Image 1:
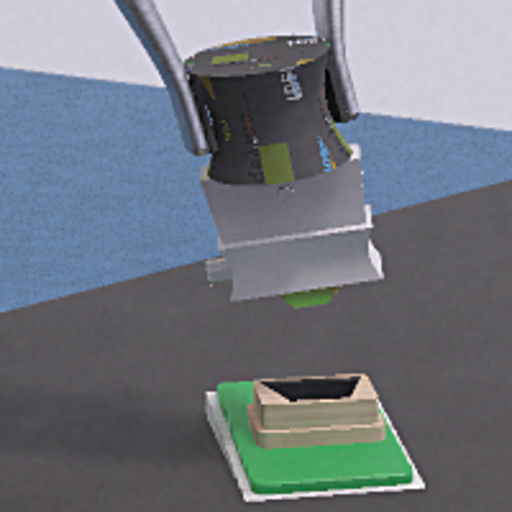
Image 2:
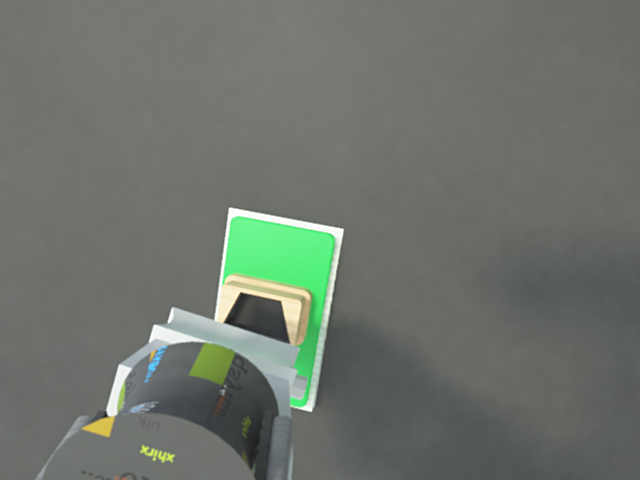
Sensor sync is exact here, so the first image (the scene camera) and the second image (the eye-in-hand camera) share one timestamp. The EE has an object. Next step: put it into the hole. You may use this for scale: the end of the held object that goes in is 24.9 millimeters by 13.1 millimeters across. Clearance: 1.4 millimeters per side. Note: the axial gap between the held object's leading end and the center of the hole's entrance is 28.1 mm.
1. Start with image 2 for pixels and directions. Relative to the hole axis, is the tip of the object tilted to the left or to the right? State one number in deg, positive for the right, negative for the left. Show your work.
Tip at (232, 346)
50 mm back along its center line: (191, 430)
If it were straight, that would be at (156, 421)
The difference has a component of 33.7 px to the right
At about 3.76 px/mm, that's 33.7 / 3.76 = 9.0 mm
Its rear end leans asin(9.0 / 50) = 10° that way, so its tip points to the left
So: -10
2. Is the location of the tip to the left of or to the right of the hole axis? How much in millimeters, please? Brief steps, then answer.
Tip at (232, 346), hole at (257, 316)
Gap along the axis ≈ 28.1 mm
Pushed straight in, it lands at (257, 321)
Its miss has a component of 0.7 px to the left
Scale that way ≈ 2.27 px/mm
Offset = 0.7 / 2.27 = 0.3 mm
So: 0.3 mm left
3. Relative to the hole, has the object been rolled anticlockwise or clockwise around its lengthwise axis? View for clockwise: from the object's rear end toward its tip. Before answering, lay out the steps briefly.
Across its tip, its midline runs from (211, 339) to (252, 353)
Matched to the hole, that would run from (210, 343) to (253, 349)
So it's rolled about 9° clockwise
So: clockwise
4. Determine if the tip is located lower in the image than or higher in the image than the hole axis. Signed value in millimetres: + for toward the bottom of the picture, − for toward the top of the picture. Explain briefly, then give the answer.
Tip at (232, 346), hole at (257, 316)
Gap along the axis ≈ 28.1 mm
Pushed straight in, it lands at (257, 321)
Its miss has a component of 5.5 px toward the bottom of the picture
Scale that way ≈ 2.29 px/mm
Offset = 5.5 / 2.29 = 2.4 mm
So: 2.4
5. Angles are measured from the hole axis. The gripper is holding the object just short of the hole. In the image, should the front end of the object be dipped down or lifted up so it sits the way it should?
down
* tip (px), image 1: (311, 300)
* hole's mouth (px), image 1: (315, 389)
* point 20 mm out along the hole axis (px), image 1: (314, 328)
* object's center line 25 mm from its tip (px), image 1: (294, 223)
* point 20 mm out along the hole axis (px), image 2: (240, 332)
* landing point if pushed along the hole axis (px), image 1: (313, 386)
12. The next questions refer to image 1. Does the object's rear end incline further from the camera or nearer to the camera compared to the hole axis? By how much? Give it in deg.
1° nearer
